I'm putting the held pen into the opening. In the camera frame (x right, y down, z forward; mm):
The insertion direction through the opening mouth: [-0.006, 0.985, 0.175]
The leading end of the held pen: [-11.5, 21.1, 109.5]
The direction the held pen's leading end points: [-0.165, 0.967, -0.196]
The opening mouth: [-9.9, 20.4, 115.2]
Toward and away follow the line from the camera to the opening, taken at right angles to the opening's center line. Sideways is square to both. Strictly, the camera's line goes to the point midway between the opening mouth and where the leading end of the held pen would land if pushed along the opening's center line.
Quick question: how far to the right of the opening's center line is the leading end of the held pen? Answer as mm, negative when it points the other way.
-2.1

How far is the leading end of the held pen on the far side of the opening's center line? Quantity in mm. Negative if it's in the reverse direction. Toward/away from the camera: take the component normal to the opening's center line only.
-5.5

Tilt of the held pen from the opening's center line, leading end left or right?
left

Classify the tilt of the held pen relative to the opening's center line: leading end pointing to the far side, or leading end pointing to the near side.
near side
